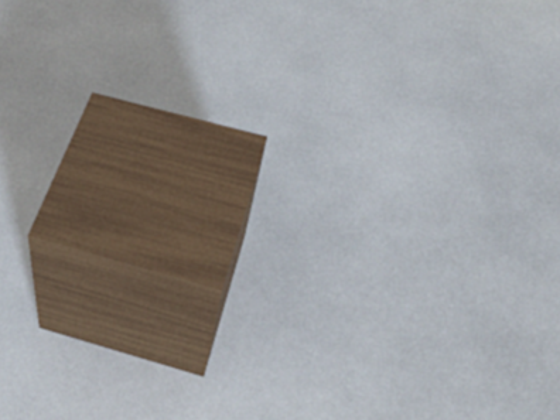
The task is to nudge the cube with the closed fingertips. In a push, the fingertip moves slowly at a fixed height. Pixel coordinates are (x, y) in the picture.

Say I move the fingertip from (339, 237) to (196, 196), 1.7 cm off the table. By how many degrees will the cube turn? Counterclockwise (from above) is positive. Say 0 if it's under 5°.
18

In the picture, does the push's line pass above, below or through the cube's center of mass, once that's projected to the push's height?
Above it

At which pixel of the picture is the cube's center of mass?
(148, 236)

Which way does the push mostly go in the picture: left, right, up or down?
left
